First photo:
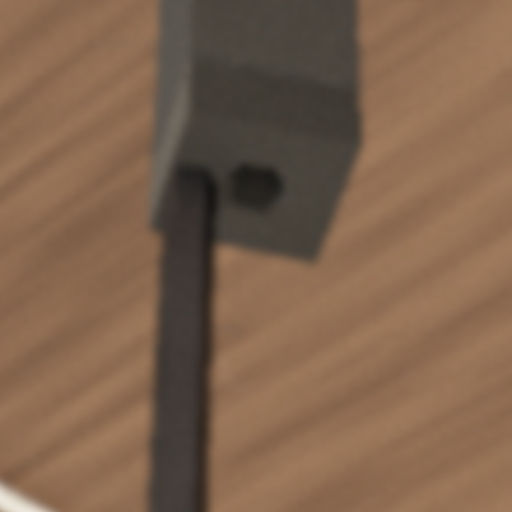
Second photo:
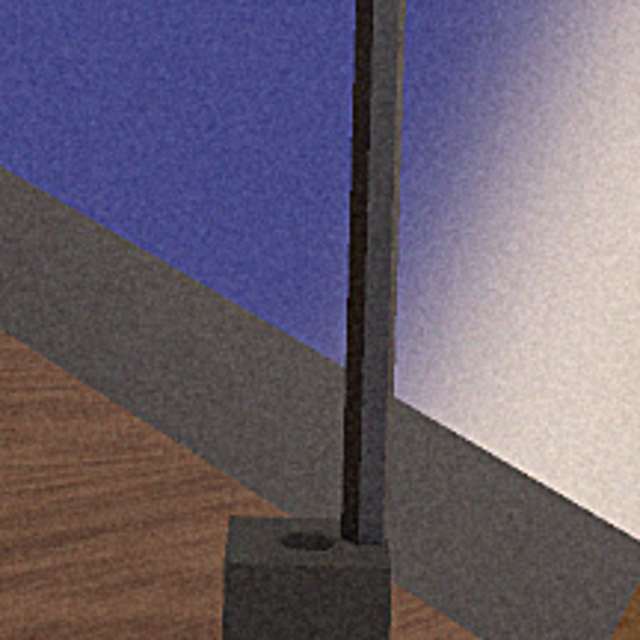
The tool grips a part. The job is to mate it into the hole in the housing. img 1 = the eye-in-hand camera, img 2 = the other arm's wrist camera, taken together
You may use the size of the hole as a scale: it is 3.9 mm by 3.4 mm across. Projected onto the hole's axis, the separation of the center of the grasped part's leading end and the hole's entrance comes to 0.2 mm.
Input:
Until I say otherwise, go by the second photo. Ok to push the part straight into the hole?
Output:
Not yet. Twist the part 12 degrees clockwise, as seen from its rear end. Shift the part 3.7 mm left. Then push it straight in.
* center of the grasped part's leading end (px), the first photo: (190, 181)
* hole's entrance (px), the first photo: (253, 189)
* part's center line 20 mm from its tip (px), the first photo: (180, 436)
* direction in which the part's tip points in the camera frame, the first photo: [0.08, -0.67, 0.74]
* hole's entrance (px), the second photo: (307, 540)
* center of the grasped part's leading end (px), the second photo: (365, 538)
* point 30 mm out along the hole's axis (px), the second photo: (316, 63)
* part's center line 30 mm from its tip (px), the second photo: (379, 61)
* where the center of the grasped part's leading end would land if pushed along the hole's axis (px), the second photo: (365, 541)
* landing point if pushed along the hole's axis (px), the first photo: (191, 179)
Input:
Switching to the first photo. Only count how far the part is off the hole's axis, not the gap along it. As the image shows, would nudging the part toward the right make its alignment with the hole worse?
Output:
No
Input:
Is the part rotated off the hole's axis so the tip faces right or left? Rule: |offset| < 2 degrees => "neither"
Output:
neither
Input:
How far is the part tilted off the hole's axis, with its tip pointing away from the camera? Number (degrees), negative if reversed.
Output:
0
